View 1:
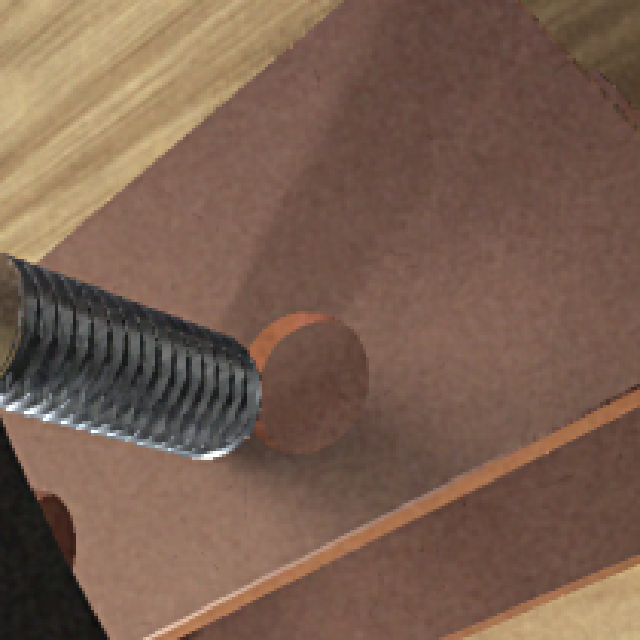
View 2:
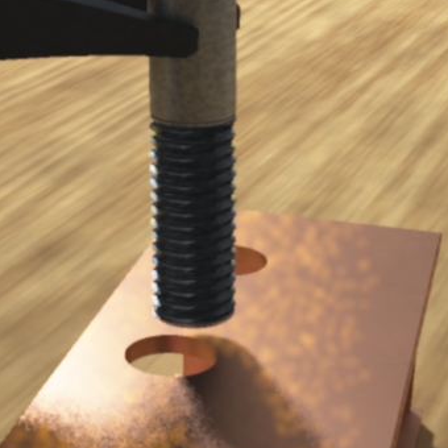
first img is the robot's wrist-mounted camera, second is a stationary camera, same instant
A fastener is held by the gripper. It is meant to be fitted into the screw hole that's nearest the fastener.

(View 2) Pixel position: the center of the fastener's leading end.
(194, 313)
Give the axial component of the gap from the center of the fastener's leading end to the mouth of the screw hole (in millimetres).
6 mm
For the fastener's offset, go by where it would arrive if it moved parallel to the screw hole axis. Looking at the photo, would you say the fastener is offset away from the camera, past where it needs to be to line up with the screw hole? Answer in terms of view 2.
Yes
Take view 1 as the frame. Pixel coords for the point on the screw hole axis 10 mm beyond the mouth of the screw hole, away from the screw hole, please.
(259, 363)
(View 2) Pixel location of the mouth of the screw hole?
(170, 355)
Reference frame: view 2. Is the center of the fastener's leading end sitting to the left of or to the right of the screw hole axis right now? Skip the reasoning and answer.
right
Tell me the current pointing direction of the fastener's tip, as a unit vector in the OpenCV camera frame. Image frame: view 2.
[0.00, 0.93, 0.37]
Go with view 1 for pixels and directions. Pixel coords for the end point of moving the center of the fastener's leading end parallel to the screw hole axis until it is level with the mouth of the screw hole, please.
(233, 405)
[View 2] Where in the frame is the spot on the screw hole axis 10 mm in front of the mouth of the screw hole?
(171, 315)
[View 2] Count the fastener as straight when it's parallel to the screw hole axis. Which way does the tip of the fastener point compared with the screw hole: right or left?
Right
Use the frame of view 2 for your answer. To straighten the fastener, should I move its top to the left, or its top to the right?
Top to the right
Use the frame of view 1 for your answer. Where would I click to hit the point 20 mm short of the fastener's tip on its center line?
(122, 369)
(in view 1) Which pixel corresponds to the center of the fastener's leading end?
(210, 396)
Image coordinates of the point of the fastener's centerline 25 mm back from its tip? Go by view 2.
(193, 213)
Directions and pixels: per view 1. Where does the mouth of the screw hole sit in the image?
(299, 381)
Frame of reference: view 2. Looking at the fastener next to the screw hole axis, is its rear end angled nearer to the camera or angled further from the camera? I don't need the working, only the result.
further
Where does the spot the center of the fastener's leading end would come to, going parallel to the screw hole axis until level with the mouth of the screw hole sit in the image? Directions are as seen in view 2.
(193, 335)
